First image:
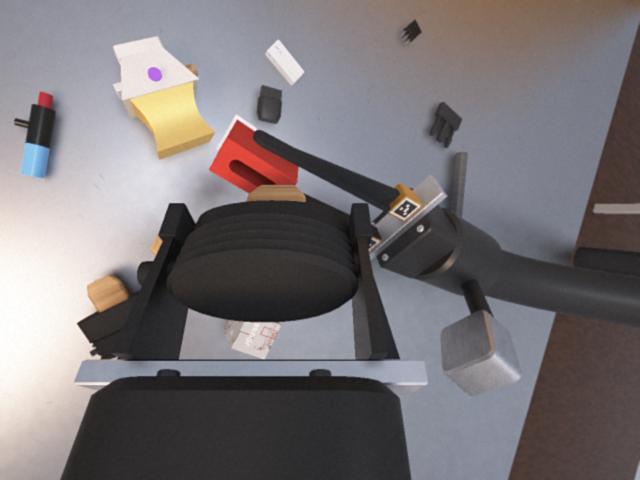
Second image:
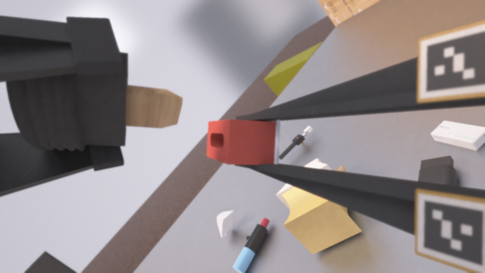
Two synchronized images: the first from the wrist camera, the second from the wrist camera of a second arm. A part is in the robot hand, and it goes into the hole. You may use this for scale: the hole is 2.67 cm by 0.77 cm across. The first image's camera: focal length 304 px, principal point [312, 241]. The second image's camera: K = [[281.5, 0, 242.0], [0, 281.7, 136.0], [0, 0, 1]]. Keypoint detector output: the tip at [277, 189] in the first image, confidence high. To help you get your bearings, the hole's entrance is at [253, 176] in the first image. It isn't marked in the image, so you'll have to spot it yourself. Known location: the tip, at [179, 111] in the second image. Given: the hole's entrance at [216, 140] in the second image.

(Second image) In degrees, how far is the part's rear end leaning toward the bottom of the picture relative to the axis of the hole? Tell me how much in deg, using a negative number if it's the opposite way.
-1

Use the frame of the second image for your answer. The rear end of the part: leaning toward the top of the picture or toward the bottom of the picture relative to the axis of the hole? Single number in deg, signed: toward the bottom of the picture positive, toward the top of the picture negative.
-1

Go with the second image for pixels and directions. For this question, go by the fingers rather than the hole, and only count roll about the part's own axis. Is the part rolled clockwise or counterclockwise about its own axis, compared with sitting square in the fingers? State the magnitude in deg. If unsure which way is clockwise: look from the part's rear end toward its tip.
0°

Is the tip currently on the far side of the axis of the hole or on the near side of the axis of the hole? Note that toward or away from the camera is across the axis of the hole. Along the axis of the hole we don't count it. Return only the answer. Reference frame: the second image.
Near side

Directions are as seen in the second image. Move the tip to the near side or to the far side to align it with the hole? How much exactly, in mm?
Far side, 8 mm

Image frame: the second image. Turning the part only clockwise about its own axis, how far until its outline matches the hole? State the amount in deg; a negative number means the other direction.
+37

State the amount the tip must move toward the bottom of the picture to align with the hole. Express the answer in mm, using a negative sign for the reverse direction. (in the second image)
+14

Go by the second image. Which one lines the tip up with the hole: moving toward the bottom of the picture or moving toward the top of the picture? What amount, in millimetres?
Down, 14 mm

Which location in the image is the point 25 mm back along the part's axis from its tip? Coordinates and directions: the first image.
[272, 222]

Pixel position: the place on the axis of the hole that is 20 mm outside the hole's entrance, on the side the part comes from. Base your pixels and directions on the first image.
[247, 198]

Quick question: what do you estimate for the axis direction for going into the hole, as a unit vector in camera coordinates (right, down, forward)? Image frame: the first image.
[0.00, -0.66, 0.75]

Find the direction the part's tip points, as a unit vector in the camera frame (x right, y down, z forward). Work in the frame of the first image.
[-0.01, -0.65, 0.76]

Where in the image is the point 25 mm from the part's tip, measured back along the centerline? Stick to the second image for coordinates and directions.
[122, 106]

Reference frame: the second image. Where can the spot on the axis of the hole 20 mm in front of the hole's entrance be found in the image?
[178, 139]

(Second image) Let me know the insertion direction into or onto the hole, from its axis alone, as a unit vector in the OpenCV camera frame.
[0.93, 0.04, 0.36]

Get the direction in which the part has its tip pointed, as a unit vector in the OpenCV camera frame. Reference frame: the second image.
[0.93, 0.06, 0.36]

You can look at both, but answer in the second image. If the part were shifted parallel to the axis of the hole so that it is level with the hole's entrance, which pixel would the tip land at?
[222, 114]

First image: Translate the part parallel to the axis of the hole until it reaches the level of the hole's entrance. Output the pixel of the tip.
[281, 166]

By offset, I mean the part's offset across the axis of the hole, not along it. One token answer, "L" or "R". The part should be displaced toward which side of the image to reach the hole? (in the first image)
L

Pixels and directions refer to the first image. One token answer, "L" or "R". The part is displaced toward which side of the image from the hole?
R
